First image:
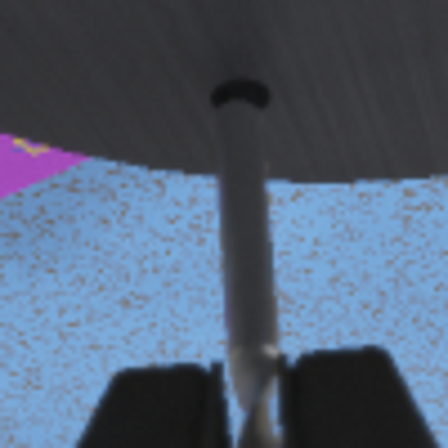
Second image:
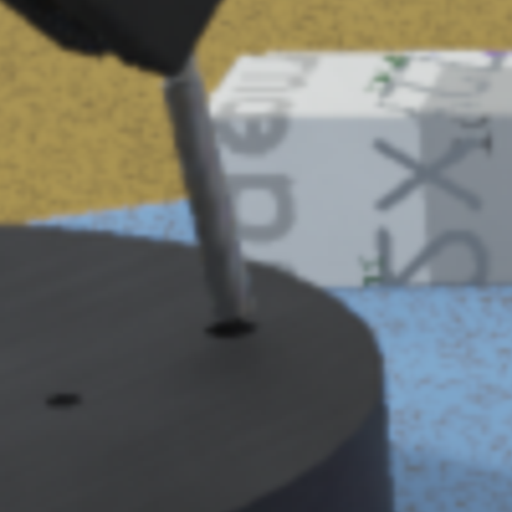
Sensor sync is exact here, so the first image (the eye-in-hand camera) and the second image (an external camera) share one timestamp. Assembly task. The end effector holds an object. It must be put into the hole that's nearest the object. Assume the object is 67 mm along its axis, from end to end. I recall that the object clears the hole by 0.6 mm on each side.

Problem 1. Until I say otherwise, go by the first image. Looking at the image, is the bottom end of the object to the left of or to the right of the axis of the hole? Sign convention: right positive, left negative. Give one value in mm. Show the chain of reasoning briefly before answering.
Leading end at (237, 114), hole at (240, 97)
Gap along the axis ≈ 1.8 mm
Pushed straight in, it lands at (235, 99)
Its miss has a component of 5.2 px left
Scale that way ≈ 9.89 px/mm
Offset = 5.2 / 9.89 = 0.5 mm
Final answer: -0.5
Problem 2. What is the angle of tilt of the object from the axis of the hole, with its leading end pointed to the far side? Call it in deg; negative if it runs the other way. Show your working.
Leading end at (237, 114)
30 mm back along its center line: (254, 361)
If it were straight, that would be at (258, 388)
The difference has a component of 22.1 px to the near side
At about 4.37 px/mm, that's 22.1 / 4.37 = 5.1 mm
Its rear end leans asin(5.1 / 30) = 10° that way, so its leading end points to the far side
Final answer: 10
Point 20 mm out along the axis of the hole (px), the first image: (254, 272)
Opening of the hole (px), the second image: (231, 329)
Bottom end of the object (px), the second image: (234, 314)
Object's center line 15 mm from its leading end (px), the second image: (208, 196)
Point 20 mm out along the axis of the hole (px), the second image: (218, 163)
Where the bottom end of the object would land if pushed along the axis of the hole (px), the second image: (235, 329)
